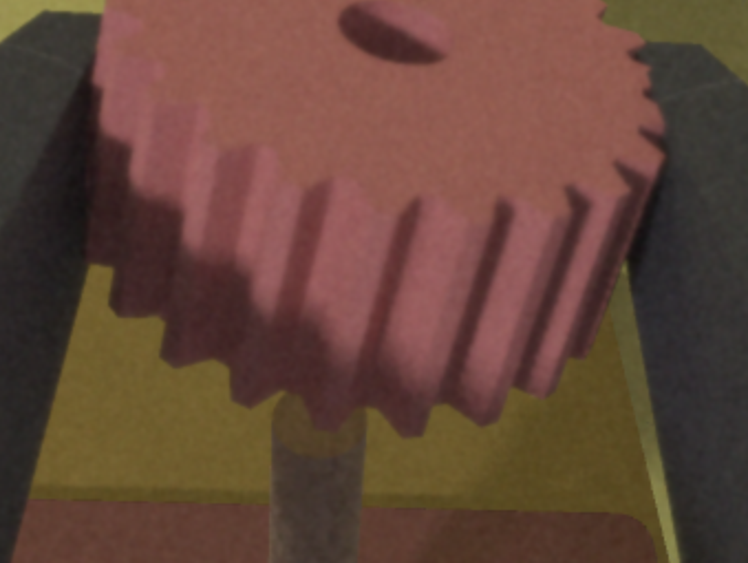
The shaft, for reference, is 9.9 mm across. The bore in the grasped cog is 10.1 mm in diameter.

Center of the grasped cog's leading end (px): (347, 220)
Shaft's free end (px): (319, 418)
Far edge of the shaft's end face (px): (322, 381)
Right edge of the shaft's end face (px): (367, 420)
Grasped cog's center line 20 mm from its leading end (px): (395, 33)
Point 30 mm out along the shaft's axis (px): (330, 186)
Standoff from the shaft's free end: 29 mm
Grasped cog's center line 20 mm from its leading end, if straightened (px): (357, 31)
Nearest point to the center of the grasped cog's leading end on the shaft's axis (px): (330, 192)
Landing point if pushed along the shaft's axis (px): (334, 449)

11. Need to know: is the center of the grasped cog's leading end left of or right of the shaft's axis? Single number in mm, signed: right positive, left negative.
2

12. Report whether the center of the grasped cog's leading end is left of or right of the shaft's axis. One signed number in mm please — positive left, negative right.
-2

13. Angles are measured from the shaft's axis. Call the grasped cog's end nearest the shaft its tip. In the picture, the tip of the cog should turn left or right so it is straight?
right

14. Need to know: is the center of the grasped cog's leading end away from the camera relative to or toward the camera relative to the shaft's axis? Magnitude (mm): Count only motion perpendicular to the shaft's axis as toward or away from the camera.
Toward, 4 mm

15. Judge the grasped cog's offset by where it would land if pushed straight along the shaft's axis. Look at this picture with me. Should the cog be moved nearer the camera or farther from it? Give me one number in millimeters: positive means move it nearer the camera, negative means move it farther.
-4 mm
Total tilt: 9 degrees
